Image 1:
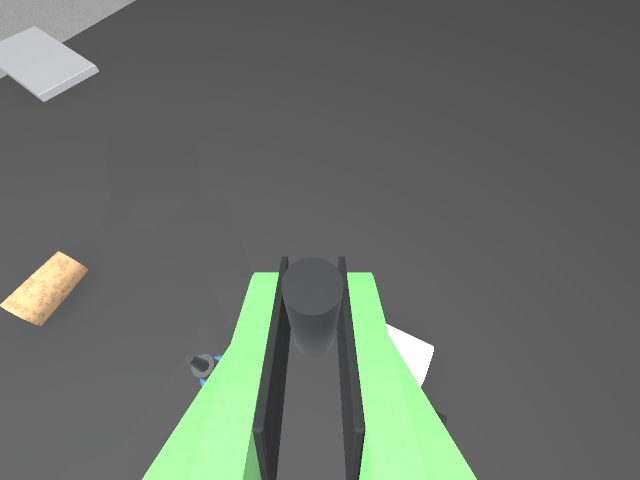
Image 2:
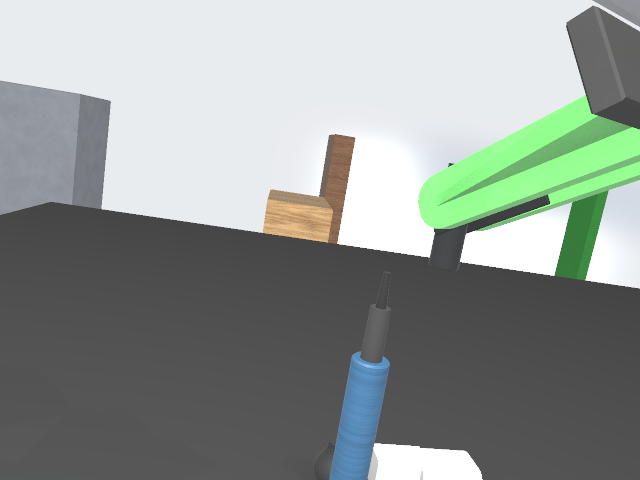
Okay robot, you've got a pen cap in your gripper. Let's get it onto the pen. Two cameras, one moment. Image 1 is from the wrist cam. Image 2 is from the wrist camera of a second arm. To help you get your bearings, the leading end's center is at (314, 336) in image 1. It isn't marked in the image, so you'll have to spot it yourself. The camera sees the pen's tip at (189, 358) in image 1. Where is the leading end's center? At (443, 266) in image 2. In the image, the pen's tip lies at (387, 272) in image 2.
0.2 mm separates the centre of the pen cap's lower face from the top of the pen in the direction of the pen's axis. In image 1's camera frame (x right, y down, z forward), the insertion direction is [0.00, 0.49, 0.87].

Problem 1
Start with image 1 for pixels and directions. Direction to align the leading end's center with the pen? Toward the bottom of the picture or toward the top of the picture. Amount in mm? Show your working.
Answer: Leading end at (314, 336), pen at (189, 358)
Gap along the axis ≈ 0.2 mm
Pushed straight on, it lands at (314, 337)
Its miss has a component of 21.2 px toward the top of the picture
Scale that way ≈ 4.17 px/mm
Offset = 21.2 / 4.17 = 5.1 mm
Answer: 5.1 mm down
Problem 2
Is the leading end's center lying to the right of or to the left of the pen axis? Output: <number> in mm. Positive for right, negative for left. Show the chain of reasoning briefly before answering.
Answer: Leading end at (314, 336), pen at (189, 358)
Gap along the axis ≈ 0.2 mm
Pushed straight on, it lands at (314, 337)
Its miss has a component of 122.8 px right
Scale that way ≈ 4.04 px/mm
Offset = 122.8 / 4.04 = 30.4 mm
Answer: 30.4
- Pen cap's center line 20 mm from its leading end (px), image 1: (313, 312)
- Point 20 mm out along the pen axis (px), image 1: (154, 338)
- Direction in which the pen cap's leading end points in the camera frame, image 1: [-0.01, 0.50, 0.87]
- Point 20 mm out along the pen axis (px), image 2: (400, 206)
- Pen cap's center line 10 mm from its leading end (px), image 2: (449, 238)
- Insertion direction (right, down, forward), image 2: [-0.16, 0.97, 0.17]
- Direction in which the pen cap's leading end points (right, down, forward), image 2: [-0.16, 0.97, 0.17]
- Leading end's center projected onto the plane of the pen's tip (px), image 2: (443, 267)
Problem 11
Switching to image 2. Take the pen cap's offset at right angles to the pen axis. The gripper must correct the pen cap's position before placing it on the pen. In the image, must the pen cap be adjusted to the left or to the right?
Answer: To the left
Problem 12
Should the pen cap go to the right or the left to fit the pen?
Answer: It should go to the left.
